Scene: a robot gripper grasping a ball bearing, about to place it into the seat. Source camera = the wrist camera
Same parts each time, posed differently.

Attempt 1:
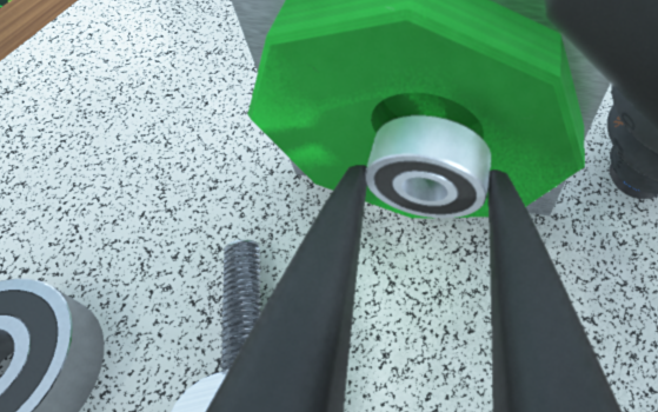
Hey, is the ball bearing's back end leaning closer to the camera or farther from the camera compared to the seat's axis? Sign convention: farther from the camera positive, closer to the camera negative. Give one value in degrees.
0
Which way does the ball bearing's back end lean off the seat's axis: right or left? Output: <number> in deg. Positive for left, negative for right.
0

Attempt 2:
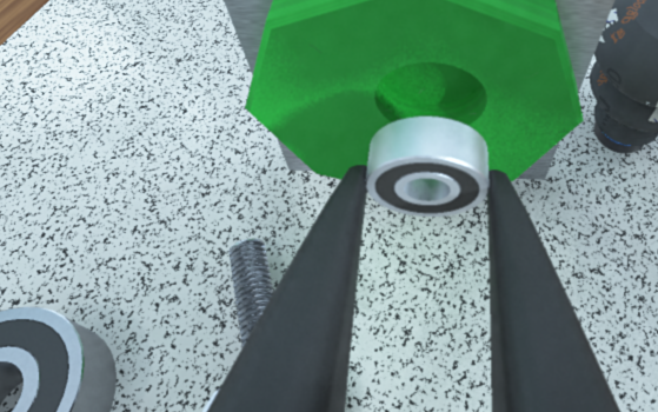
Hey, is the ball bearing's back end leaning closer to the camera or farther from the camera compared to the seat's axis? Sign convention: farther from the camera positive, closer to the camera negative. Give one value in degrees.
0
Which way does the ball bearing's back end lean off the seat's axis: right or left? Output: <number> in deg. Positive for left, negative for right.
0

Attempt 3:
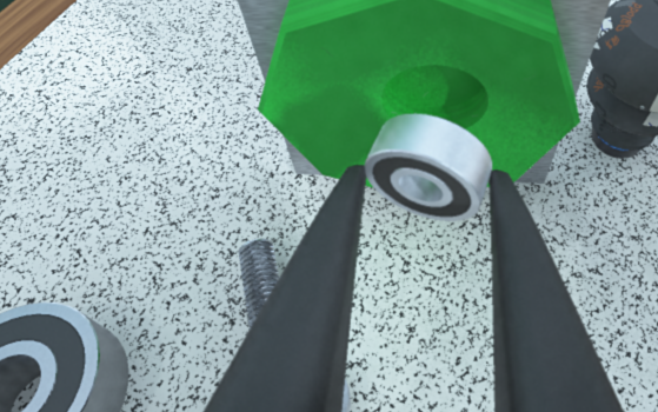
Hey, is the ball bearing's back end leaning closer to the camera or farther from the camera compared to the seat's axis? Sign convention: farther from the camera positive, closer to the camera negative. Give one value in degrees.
1
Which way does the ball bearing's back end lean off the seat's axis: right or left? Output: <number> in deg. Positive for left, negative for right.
17
